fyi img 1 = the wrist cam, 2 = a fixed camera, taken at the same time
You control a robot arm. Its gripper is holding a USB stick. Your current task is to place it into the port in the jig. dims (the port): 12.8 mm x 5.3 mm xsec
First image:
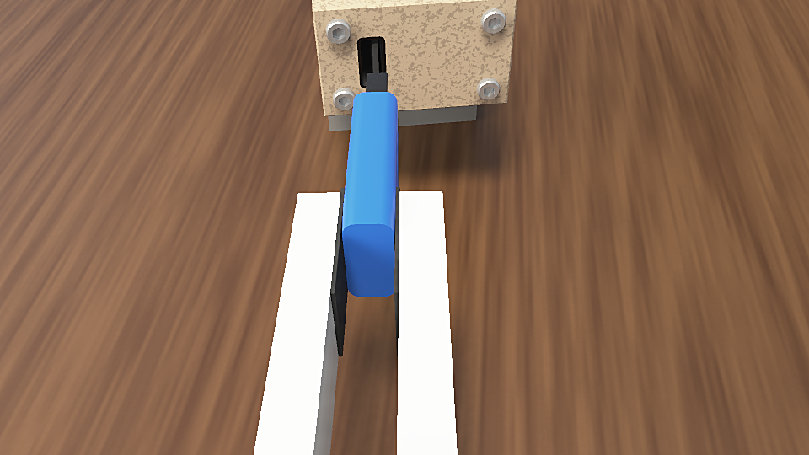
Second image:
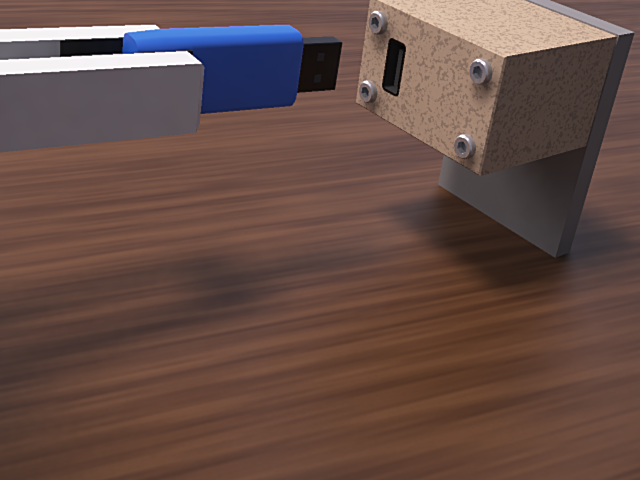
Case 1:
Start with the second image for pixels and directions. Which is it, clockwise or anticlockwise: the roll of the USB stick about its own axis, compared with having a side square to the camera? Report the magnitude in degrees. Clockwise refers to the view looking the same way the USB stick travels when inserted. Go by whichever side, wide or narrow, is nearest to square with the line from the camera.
Clockwise, 22 degrees
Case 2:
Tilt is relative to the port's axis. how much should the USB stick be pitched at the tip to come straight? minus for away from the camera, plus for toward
-4°
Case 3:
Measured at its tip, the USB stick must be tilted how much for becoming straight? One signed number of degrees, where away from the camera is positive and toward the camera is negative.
+4°
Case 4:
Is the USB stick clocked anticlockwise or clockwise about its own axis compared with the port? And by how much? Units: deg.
0 degrees
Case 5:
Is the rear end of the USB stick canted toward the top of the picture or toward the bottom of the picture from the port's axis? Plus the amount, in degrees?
Up, 5 degrees
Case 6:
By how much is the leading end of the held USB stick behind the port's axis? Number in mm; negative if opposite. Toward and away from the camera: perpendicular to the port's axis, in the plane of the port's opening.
-1.8
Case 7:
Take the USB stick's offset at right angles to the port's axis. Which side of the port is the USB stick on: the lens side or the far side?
the lens side
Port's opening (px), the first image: (372, 63)
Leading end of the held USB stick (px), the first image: (378, 96)
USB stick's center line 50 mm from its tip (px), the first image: (370, 256)
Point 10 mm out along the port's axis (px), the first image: (375, 86)
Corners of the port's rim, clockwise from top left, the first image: (359, 40), (382, 38), (384, 84), (362, 86)
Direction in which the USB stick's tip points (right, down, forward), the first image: [0.00, -0.67, 0.74]
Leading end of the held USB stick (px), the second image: (334, 63)
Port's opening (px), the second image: (393, 67)
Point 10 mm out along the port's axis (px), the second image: (363, 72)
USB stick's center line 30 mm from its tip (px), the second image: (220, 70)
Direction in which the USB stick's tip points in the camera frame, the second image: [0.85, -0.14, 0.51]
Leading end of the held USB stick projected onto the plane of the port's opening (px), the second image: (396, 53)
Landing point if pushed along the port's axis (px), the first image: (372, 49)
